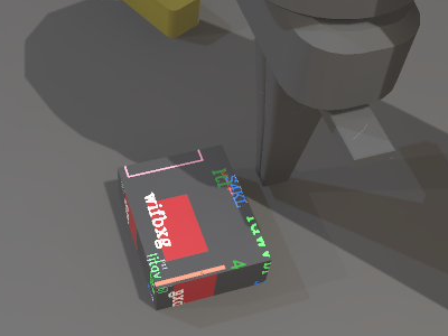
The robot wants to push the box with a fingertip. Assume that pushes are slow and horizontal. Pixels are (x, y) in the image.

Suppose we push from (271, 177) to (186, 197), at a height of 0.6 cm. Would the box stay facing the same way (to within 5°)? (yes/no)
no
